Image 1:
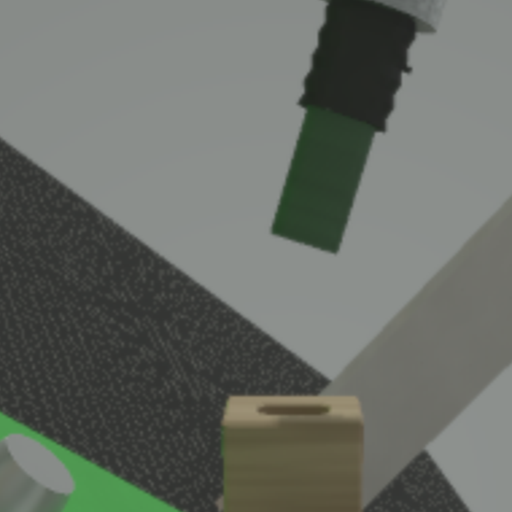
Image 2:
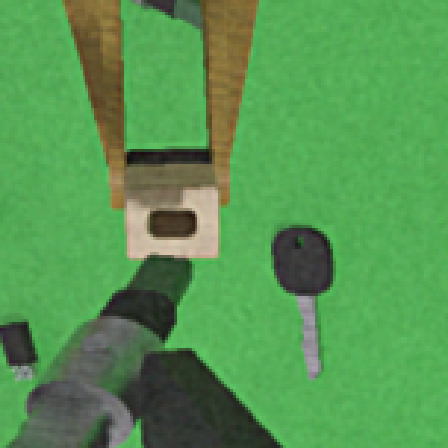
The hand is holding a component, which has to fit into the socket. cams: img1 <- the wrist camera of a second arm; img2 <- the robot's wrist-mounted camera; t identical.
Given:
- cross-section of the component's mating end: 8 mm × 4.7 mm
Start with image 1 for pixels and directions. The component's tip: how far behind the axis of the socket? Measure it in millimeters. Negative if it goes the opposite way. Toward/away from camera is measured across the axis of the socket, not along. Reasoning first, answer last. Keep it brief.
Image 1: leading end at [303, 244], socket at [293, 408]
Image 2: leading end at [169, 267], socket at [172, 223]
Let g be the gap along the axis, d the offset away from image 1's camera, and s the offset to the right in image 1
s ≈ 1.2 mm
In image 1 it looks 18.5 mm out along the axis: 0.97 g + 0.26 d = 18.5
In image 2 it looks 6.7 mm out along the axis: 0.31 g + 0.95 d - 0.08 s = 6.7
Solving: g = 18.8 mm, d = 1.0 mm
=> 1.0
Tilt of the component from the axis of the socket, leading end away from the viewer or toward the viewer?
Toward
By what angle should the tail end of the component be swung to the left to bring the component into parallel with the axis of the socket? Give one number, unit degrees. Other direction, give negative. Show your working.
Leading end at [303, 244]
20 mm back along its center line: [357, 65]
If it were straight, that would be at [303, 55]
The difference has a component of 54.4 px to the right
At about 9.23 px/mm, that's 54.4 / 9.23 = 5.9 mm
Its tail end leans asin(5.9 / 20) = 17° that way, so its leading end points to the left
=> 17
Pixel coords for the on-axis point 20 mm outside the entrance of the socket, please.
[293, 235]
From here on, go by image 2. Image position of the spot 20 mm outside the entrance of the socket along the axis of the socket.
[176, 264]
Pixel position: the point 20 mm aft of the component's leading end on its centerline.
[130, 330]
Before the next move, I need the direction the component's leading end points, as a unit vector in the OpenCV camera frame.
[0.41, -0.41, 0.82]
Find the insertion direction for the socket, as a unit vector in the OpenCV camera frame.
[0.13, -0.30, 0.94]
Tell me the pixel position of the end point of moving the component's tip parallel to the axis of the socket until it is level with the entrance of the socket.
[166, 229]
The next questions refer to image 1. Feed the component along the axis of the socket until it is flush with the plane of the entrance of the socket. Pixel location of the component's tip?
[302, 406]
